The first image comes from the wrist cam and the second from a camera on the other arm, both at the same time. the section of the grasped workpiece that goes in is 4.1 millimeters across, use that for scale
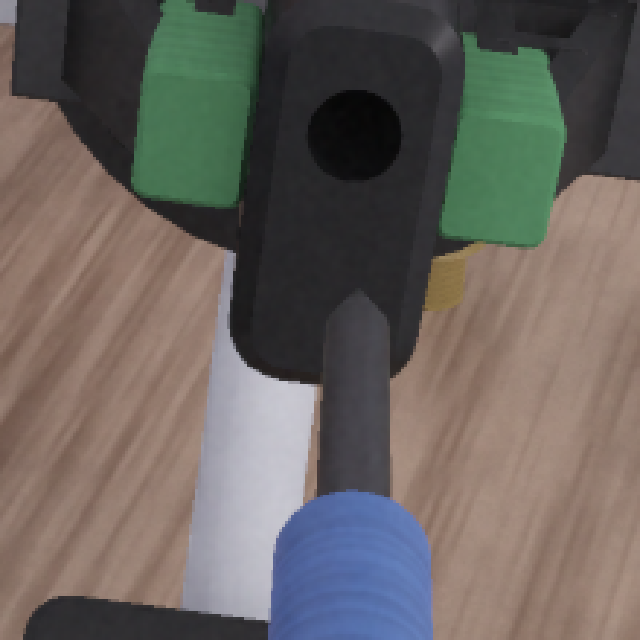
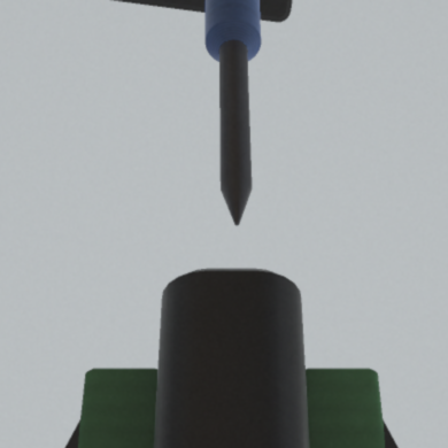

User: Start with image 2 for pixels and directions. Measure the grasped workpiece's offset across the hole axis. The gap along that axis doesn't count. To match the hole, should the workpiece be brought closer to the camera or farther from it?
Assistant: Farther
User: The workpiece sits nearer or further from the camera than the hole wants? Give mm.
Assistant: Nearer, 3.9 mm.
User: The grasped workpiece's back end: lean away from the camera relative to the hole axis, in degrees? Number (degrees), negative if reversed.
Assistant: -1
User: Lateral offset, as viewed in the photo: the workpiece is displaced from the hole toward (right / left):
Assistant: Right
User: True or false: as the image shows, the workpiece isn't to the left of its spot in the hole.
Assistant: True
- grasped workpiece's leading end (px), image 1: (357, 293)
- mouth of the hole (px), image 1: (354, 136)
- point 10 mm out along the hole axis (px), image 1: (355, 184)
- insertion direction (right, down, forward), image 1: [0.04, -0.53, 0.85]
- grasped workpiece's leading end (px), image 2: (237, 224)
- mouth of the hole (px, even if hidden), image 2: (231, 369)
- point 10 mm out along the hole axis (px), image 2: (231, 302)
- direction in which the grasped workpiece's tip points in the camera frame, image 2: [0.01, 0.82, -0.57]
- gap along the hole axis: 19.3 mm
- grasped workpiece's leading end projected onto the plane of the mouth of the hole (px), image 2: (237, 350)
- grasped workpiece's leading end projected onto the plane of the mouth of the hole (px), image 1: (355, 190)
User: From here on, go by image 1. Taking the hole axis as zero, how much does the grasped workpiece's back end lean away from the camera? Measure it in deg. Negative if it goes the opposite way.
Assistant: 1
